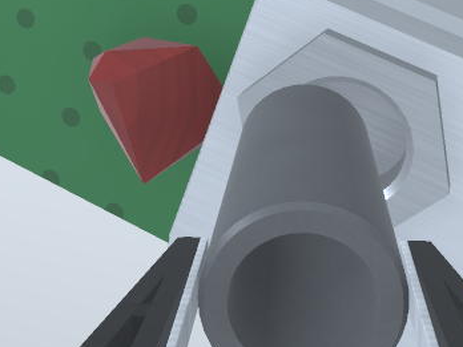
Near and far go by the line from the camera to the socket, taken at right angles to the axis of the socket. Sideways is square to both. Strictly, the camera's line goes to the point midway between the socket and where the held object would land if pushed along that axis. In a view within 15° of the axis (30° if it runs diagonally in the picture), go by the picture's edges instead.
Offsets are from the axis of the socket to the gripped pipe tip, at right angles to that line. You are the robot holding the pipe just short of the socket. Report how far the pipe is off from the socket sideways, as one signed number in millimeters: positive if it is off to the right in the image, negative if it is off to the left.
-7.7 mm

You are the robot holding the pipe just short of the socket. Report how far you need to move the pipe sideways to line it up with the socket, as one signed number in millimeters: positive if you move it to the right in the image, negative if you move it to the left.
+7.7 mm

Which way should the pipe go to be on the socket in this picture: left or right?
right

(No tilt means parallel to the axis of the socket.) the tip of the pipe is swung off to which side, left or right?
left

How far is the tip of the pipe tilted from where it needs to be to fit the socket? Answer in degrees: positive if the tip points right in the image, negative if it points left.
-10°

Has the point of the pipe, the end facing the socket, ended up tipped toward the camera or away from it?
Away from it

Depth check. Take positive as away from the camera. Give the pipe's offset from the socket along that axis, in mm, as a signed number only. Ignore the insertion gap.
-3.8
